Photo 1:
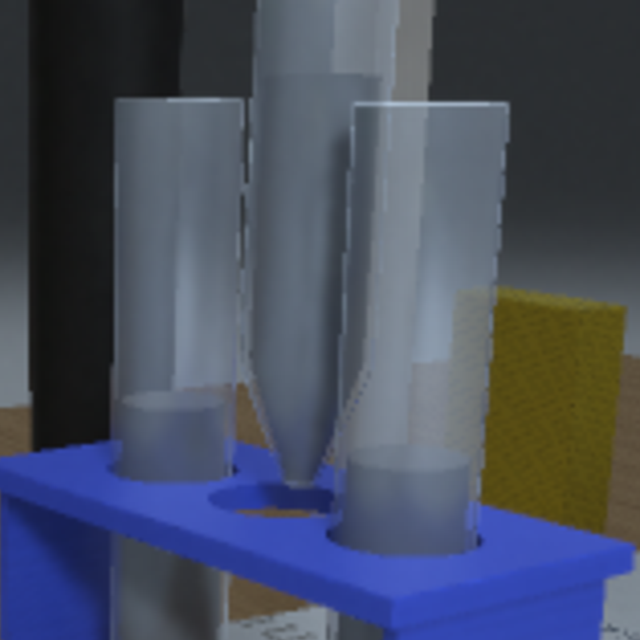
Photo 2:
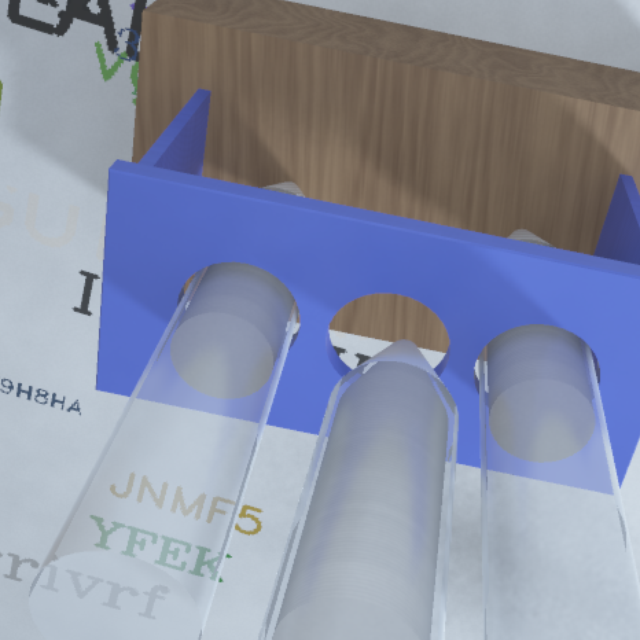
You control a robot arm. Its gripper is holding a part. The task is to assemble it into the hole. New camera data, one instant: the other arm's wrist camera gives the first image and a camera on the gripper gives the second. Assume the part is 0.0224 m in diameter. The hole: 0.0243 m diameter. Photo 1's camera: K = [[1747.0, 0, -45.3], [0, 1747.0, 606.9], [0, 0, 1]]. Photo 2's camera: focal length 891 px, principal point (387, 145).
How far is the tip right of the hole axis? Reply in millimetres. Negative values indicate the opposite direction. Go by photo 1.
+3
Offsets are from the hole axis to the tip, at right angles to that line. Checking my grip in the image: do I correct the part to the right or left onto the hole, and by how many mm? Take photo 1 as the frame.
Left, 3 mm
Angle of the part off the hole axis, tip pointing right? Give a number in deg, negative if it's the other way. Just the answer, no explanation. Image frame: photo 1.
-1
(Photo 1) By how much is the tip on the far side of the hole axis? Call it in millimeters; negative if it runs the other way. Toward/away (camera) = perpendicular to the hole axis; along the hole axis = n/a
-1
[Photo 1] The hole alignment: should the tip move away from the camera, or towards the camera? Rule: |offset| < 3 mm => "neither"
neither
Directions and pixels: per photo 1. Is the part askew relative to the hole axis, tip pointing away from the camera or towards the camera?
Towards
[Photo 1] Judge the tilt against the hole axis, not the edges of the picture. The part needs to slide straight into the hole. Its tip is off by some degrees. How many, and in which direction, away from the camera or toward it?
4 degrees, toward the camera.
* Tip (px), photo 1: (299, 484)
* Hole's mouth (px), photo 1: (278, 500)
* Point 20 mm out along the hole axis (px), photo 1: (283, 385)
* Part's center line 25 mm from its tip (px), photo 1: (307, 337)
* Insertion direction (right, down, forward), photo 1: [0.02, 0.95, 0.30]
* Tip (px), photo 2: (404, 352)
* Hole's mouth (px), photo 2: (387, 346)
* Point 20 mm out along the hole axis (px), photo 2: (378, 416)
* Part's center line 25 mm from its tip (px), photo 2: (389, 436)
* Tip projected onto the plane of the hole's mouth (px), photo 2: (405, 342)
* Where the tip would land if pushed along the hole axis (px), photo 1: (298, 502)
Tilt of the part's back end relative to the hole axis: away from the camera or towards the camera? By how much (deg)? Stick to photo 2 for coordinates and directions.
4° towards
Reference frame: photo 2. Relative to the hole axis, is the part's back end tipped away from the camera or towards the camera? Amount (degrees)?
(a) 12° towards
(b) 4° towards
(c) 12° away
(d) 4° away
b
